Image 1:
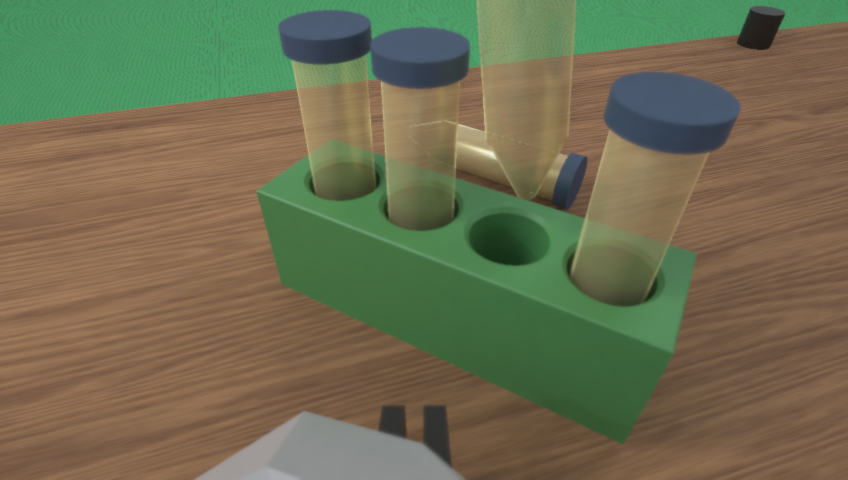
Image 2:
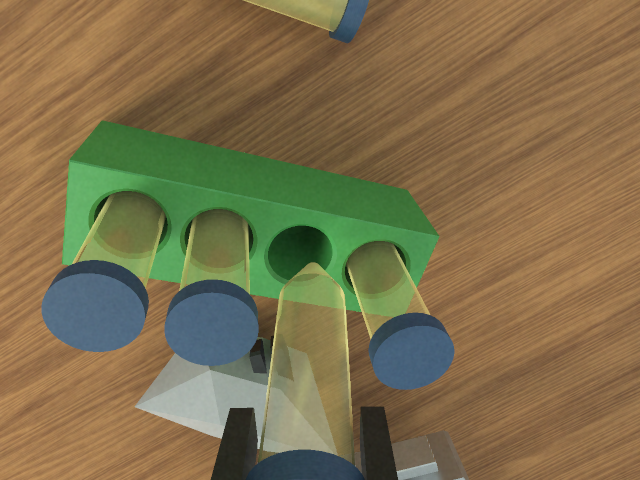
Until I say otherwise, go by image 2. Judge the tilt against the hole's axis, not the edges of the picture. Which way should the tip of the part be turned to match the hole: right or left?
Left
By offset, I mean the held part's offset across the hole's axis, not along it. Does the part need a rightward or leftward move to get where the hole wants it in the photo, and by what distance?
Leftward, 3.5 mm
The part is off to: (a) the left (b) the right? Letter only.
b
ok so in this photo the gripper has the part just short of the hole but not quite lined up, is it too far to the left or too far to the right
too far to the right
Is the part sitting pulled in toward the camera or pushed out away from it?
Pulled in toward the camera, 2.1 mm.
